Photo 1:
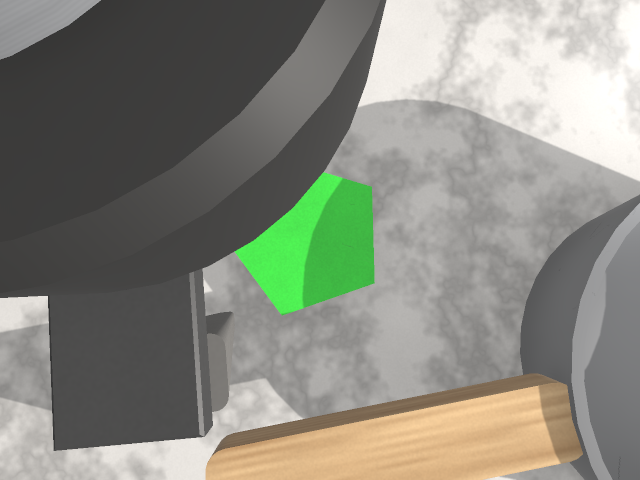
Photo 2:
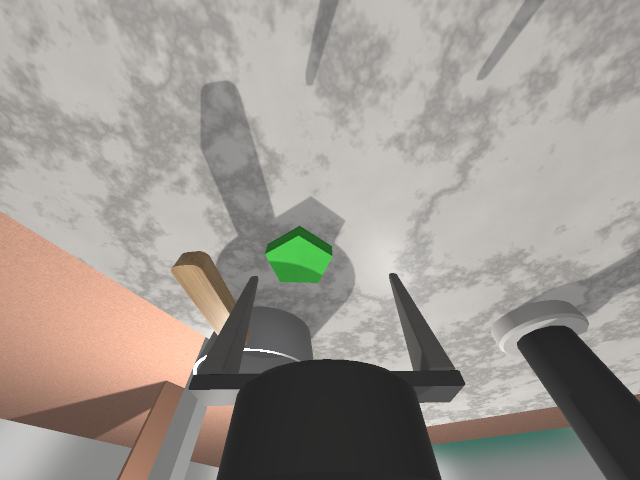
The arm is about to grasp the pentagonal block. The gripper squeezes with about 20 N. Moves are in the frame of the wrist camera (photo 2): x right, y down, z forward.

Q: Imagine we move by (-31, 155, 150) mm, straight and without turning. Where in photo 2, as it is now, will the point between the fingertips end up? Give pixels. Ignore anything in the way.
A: (298, 376)

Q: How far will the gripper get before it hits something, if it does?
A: About 94 mm

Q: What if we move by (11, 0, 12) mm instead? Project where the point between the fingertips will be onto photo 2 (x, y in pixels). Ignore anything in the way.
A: (338, 274)

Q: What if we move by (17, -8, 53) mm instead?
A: (341, 258)

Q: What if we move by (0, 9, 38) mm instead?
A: (322, 280)

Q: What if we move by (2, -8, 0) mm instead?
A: (325, 264)

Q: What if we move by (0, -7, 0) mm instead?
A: (323, 266)

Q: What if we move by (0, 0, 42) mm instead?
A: (322, 268)

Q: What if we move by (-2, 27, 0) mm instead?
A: (320, 315)
